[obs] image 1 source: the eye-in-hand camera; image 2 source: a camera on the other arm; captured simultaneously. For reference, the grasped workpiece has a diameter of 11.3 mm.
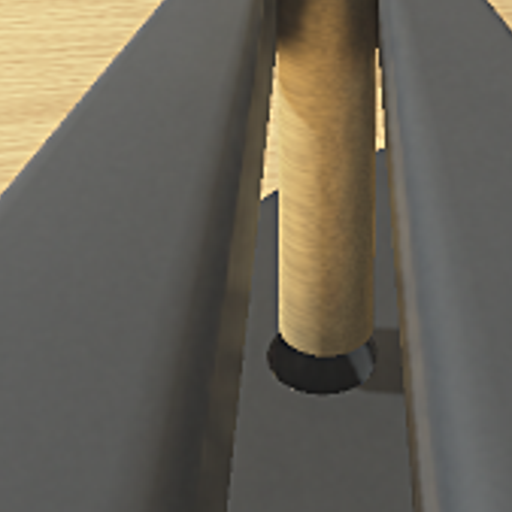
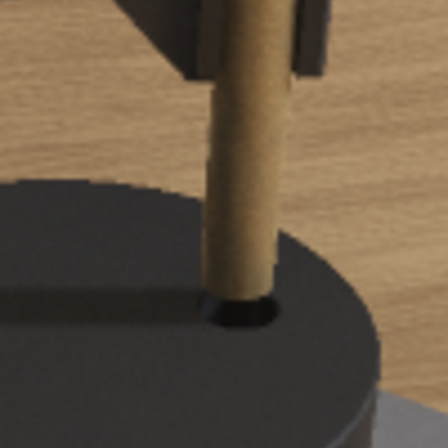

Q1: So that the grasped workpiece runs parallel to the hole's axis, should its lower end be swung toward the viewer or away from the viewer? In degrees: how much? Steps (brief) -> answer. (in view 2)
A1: If it were straight, the grasped workpiece would be seen about 59° from end-on
It's seen about 59° from end-on
Its rear end leans 59 - 59 = 0°
Final answer: 0 deg

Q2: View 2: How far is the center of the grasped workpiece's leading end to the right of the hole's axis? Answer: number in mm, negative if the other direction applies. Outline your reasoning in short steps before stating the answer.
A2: Lower end at (236, 281), hole at (237, 307)
Gap along the axis ≈ 4.6 mm
Pushed straight in, it lands at (234, 306)
Its miss has a component of 3.4 px to the left
Scale that way ≈ 6.42 px/mm
Offset = 3.4 / 6.42 = 0.5 mm
Final answer: -0.5

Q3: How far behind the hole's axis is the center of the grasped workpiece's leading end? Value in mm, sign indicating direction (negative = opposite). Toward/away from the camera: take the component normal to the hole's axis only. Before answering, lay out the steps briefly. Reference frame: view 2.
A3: View 2: lower end at (236, 281), hole at (237, 307)
View 1: lower end at (326, 323), hole at (322, 354)
Let g be the gap along the axis, d the offset away from view 2's camera, and s the offset to the right in view 2
s ≈ -0.5 mm
In view 2 it looks 4.0 mm out along the axis: 0.85 g + 0.52 d = 4.0
In view 1 it looks 3.4 mm out along the axis: 0.78 g - 0.6 d + 0.14 s = 3.4
Solving: g = 4.6 mm, d = 0.2 mm
Final answer: +0.2
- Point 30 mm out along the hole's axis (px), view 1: (322, 128)
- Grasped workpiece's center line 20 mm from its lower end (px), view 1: (326, 173)
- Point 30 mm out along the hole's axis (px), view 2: (251, 136)
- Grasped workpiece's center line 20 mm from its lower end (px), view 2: (244, 167)
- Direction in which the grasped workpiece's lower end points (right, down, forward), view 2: [0.03, 0.84, 0.54]
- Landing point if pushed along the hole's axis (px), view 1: (326, 356)

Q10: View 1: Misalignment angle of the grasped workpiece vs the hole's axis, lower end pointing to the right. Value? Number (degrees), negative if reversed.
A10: 0
